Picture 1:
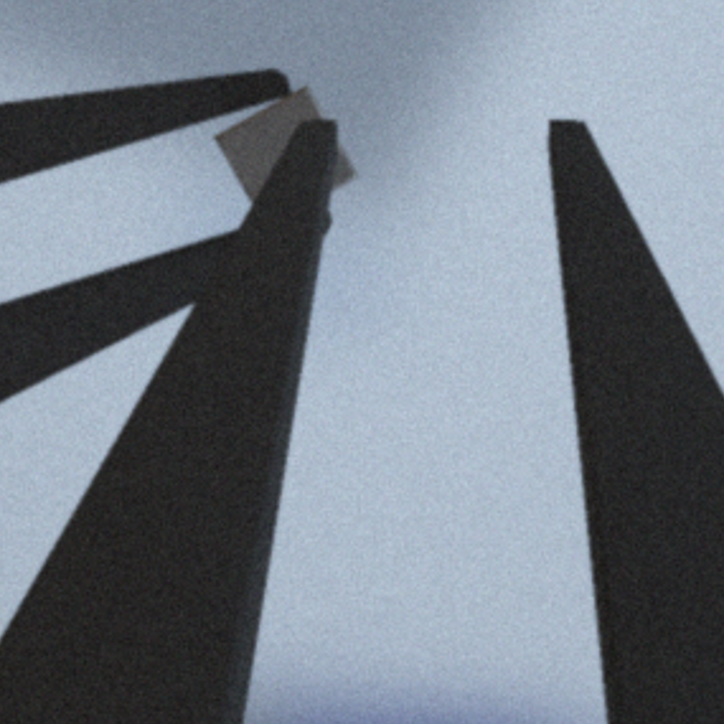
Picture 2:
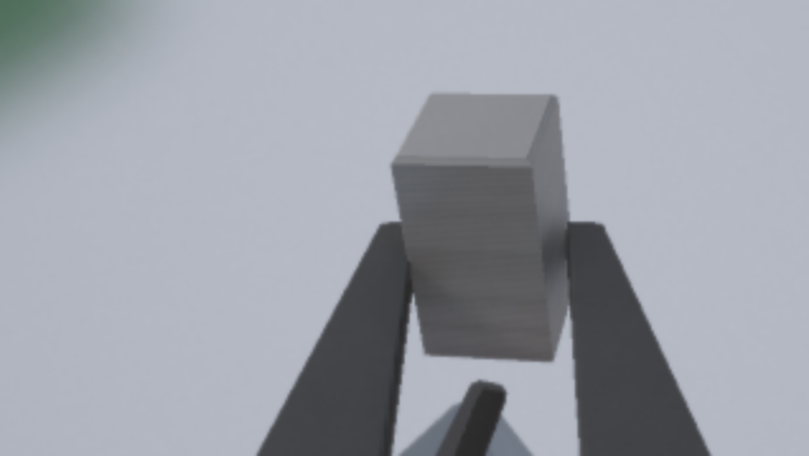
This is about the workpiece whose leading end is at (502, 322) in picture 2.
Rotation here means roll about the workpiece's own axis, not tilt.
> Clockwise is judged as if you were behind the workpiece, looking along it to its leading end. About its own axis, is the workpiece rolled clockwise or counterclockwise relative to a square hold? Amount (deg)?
12° clockwise
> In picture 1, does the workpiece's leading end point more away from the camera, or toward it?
toward
